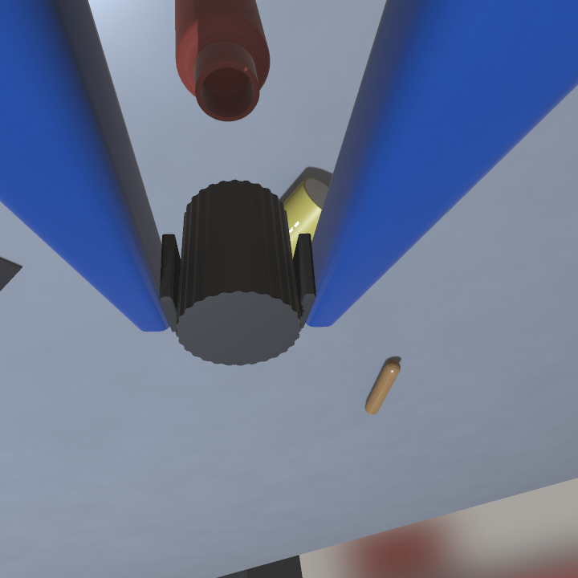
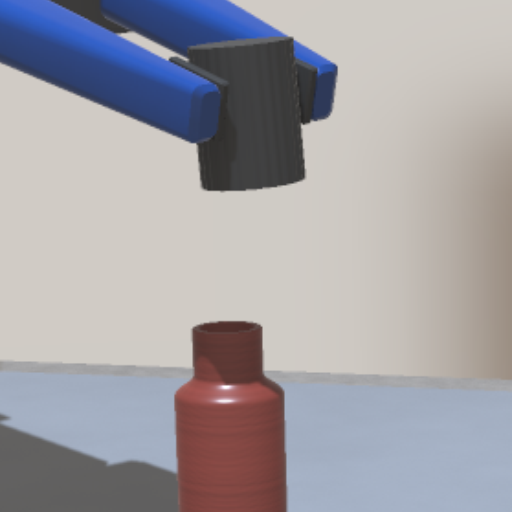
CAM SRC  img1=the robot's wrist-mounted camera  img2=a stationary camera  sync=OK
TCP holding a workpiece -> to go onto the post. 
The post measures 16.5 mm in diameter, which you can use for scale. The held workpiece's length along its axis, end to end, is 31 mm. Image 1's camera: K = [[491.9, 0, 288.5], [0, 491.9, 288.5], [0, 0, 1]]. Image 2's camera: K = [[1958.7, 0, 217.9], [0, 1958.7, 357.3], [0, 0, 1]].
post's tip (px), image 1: [227, 93]
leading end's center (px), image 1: [236, 221]
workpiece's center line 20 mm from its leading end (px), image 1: [238, 286]
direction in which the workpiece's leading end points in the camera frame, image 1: [-0.09, -0.75, 0.65]
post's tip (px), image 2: [226, 327]
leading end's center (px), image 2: [253, 182]
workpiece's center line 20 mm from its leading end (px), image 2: [244, 93]
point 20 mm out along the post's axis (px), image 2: [224, 242]
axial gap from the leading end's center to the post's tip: 35 mm
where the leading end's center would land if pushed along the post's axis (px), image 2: [258, 334]
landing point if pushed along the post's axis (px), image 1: [225, 135]
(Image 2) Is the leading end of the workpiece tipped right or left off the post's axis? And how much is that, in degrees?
4° right
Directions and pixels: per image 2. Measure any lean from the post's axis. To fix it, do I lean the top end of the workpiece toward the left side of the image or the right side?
Right side
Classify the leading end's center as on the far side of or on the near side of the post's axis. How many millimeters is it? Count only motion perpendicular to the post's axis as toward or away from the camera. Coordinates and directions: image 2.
10 mm to the near side
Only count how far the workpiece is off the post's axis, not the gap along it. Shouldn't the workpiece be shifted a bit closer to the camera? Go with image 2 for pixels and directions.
No
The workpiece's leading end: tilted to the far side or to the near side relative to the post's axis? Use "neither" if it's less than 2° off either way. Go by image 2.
neither
